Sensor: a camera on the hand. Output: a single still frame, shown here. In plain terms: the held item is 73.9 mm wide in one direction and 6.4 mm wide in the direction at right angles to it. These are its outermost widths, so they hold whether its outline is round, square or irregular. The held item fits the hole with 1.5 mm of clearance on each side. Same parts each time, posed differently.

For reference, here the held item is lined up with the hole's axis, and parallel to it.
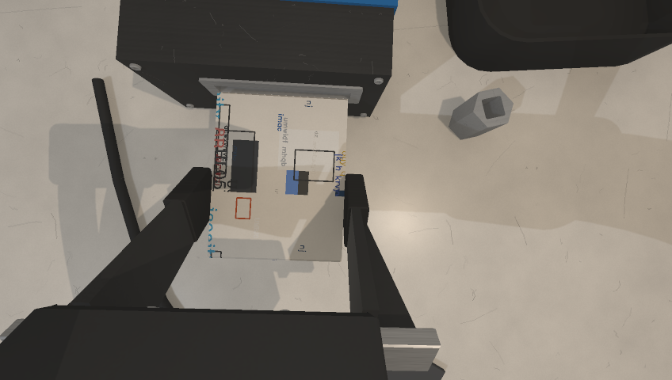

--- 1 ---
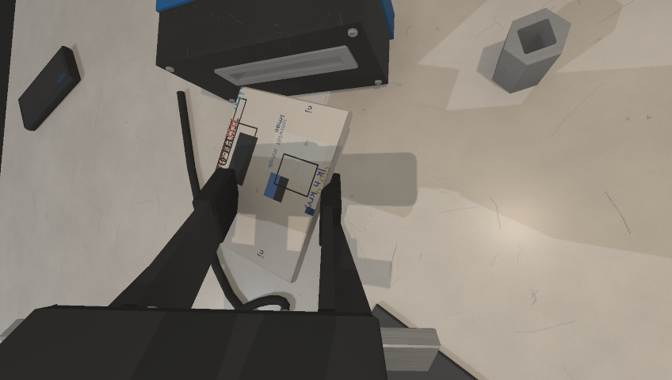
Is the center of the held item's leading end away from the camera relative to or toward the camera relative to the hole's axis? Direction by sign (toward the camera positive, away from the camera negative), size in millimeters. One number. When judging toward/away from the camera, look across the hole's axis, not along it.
13.3
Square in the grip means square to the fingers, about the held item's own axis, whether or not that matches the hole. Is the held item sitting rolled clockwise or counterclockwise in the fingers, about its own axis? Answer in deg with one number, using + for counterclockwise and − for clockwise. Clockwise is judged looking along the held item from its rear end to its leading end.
26
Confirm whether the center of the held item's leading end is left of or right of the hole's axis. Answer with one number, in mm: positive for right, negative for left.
6.6
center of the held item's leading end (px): [293, 98]
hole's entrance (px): [283, 69]
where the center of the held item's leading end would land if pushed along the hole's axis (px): [295, 60]
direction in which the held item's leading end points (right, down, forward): [0.32, -0.95, -0.04]
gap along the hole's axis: 22.0 mm

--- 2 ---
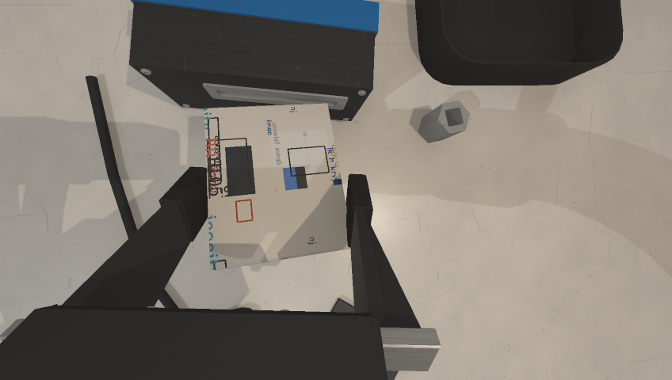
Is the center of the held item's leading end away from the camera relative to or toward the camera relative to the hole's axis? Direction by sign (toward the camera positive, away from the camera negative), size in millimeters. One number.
7.3
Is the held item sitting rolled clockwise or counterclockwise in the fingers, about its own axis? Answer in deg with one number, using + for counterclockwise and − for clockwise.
-7
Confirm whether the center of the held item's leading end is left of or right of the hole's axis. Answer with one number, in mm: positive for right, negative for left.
-6.1
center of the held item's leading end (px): [268, 107]
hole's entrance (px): [279, 98]
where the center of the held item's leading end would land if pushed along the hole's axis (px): [269, 93]
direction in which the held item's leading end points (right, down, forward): [-0.17, -0.95, 0.28]
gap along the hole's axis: 9.1 mm

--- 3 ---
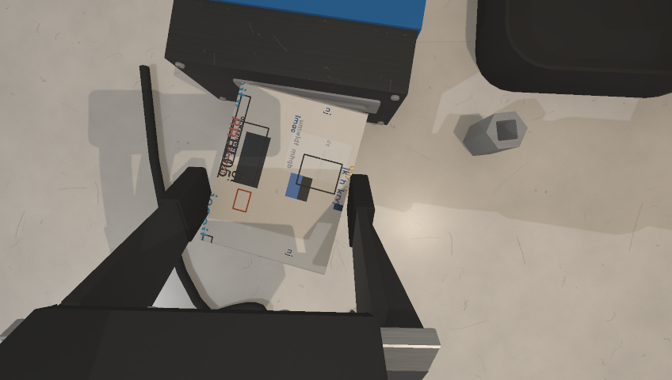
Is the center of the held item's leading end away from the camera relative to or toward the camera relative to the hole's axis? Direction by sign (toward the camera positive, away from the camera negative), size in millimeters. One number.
15.5
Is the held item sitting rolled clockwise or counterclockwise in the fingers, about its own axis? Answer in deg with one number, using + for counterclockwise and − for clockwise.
4
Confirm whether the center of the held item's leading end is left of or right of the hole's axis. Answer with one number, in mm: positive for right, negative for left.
-1.5
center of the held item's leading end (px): [305, 98]
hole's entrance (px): [308, 98]
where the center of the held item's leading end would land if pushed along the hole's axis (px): [307, 88]
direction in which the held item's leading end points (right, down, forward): [0.26, -0.97, 0.00]
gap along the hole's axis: 5.8 mm

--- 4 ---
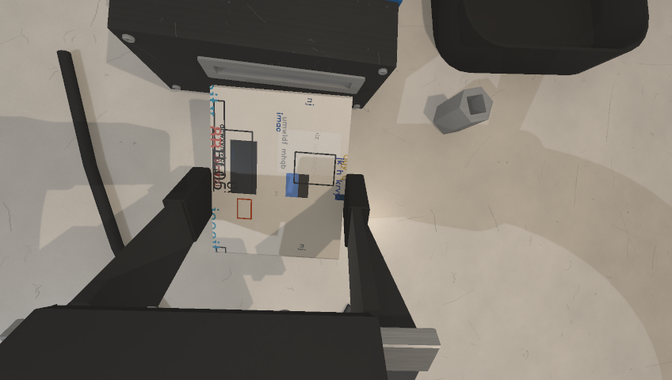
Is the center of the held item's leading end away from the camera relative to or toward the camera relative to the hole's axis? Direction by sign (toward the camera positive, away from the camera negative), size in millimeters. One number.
11.6
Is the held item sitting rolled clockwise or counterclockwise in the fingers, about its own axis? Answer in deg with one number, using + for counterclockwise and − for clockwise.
0
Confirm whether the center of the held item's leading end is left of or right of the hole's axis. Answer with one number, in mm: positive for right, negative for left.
-1.1
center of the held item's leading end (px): [283, 91]
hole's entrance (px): [285, 78]
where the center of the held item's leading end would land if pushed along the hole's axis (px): [284, 68]
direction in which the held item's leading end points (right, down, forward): [0.08, -0.98, -0.21]
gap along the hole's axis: 12.4 mm

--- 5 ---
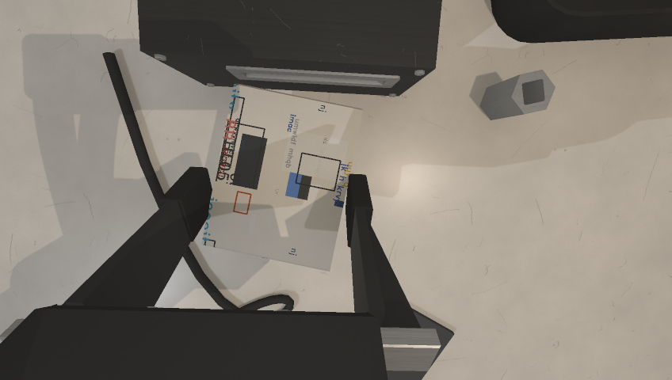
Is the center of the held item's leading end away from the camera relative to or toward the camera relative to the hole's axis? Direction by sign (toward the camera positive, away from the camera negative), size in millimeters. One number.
-6.1
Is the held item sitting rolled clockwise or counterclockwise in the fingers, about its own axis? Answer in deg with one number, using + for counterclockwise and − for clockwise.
3
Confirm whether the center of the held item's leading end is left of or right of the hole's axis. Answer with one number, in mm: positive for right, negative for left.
-8.2
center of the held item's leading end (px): [299, 97]
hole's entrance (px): [314, 79]
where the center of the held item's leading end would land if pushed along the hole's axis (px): [300, 80]
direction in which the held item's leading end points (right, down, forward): [0.20, -0.98, -0.01]
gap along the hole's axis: 9.1 mm

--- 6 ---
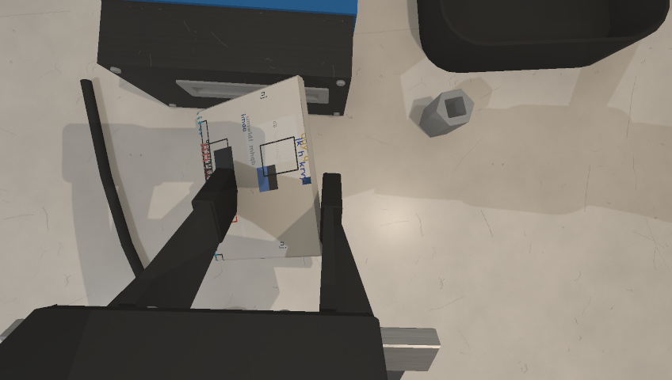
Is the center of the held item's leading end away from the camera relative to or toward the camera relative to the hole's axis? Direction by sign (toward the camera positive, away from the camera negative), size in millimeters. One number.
10.9
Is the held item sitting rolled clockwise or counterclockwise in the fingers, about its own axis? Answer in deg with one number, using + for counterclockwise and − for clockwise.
27
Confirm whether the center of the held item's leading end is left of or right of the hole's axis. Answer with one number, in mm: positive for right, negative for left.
-6.3
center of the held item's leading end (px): [245, 96]
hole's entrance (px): [257, 93]
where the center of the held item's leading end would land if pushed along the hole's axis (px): [246, 85]
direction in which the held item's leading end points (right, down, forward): [-0.13, -0.99, 0.04]
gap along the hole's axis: 6.6 mm

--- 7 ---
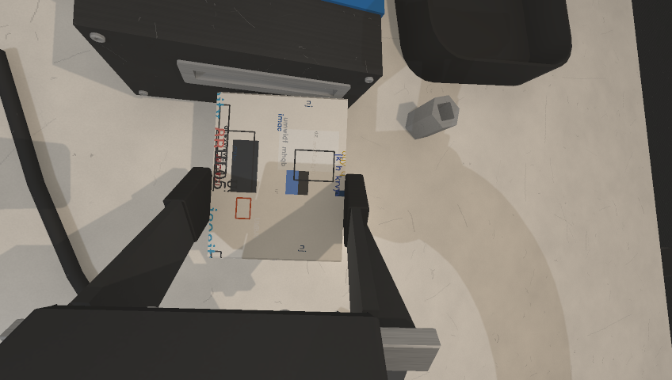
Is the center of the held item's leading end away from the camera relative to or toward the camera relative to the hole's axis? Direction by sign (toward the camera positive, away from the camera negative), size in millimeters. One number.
-4.2
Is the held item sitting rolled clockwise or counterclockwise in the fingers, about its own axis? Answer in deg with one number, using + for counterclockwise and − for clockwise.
0
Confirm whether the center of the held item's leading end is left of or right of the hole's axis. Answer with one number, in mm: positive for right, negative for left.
7.5
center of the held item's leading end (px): [284, 96]
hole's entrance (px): [270, 84]
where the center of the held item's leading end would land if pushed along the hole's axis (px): [284, 89]
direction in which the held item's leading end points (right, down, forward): [0.04, -1.00, 0.04]
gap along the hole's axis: 4.6 mm
